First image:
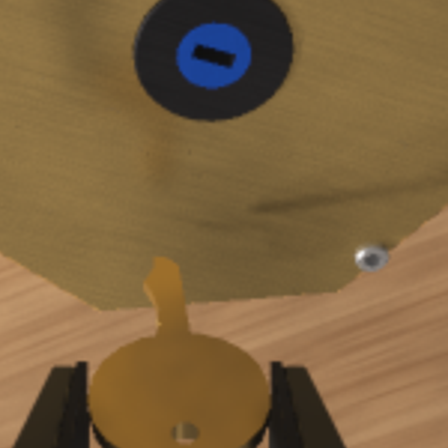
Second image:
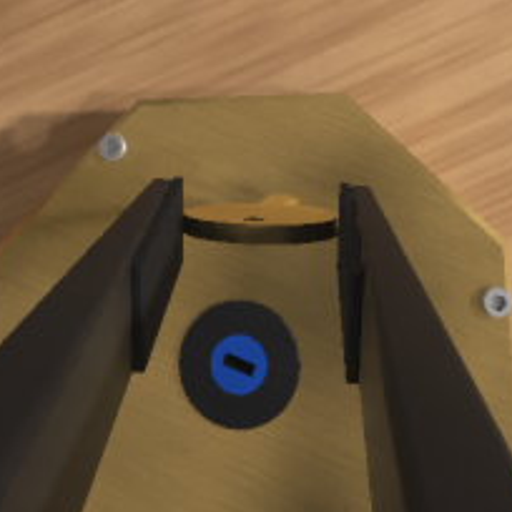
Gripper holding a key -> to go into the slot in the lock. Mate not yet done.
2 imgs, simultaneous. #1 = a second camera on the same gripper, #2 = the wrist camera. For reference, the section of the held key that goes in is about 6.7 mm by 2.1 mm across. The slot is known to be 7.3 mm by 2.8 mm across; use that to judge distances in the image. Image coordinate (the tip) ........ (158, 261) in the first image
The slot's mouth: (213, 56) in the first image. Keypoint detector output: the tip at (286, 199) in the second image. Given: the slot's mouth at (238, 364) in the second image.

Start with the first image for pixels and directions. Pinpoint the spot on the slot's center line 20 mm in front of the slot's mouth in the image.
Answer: (224, 120)
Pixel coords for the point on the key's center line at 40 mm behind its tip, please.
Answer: (182, 424)
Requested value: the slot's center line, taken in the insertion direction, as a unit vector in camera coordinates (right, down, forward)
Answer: [-0.05, -0.55, 0.83]
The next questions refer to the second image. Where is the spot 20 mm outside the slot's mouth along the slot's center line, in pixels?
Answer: (225, 385)
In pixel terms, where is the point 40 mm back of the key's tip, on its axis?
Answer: (256, 226)
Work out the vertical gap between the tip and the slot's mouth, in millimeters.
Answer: 10.5 mm
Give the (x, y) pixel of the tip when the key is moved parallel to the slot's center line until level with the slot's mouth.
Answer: (289, 198)
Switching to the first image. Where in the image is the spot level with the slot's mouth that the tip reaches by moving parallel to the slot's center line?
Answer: (156, 224)
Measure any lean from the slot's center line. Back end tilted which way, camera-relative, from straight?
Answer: Toward the camera.
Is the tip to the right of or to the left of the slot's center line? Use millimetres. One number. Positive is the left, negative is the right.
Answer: 13.3
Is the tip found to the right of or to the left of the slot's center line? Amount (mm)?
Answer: Left, 13.3 mm
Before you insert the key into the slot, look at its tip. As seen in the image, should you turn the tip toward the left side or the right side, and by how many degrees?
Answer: The right side, 4 degrees
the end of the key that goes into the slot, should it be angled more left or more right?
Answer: right
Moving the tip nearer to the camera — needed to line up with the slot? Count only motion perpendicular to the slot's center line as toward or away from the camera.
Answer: Yes
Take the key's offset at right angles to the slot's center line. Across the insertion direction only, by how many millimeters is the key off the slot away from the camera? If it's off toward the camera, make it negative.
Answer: +35.6 mm
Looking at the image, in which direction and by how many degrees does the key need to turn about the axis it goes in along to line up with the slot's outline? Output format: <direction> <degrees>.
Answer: clockwise 19
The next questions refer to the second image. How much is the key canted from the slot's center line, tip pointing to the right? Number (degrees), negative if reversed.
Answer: 3
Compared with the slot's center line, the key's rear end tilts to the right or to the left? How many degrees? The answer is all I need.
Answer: Left, 3°
